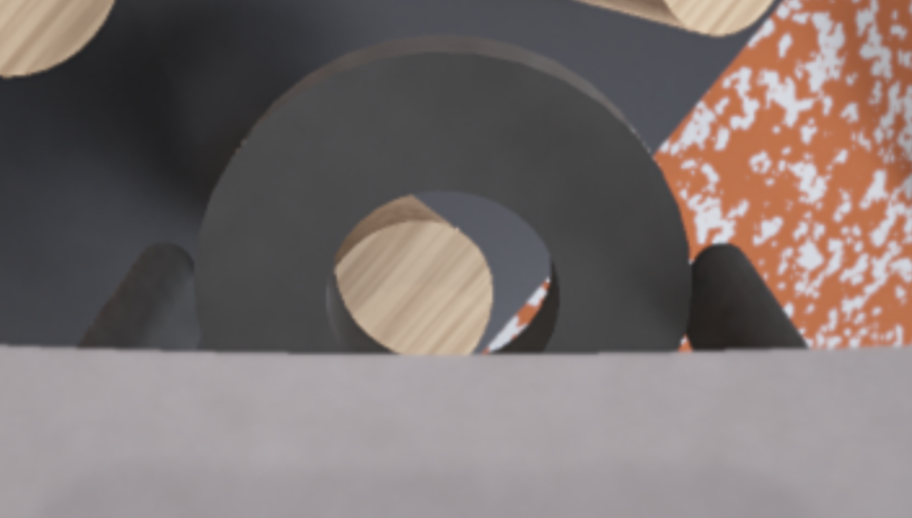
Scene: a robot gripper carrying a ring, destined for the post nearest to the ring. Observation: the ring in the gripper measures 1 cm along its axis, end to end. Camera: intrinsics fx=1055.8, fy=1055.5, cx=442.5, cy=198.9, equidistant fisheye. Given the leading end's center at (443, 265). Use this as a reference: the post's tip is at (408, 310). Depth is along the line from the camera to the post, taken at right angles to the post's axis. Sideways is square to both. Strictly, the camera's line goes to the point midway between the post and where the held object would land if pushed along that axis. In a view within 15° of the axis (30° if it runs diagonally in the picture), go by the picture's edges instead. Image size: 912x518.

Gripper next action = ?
Swing the ring's rear end 18 degrees toward the top of the picture and 17 degrees to the far side, pivoting on its leading end. Shift the ring 7 mm toward the bottom of the picture and 8 mm to the far side. Then push it straight on.

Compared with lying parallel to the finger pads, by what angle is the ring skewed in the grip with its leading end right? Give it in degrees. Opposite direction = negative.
0

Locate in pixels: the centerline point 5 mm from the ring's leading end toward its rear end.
(443, 283)

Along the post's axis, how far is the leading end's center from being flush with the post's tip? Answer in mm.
11 mm

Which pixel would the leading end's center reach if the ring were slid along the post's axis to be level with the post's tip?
(406, 235)
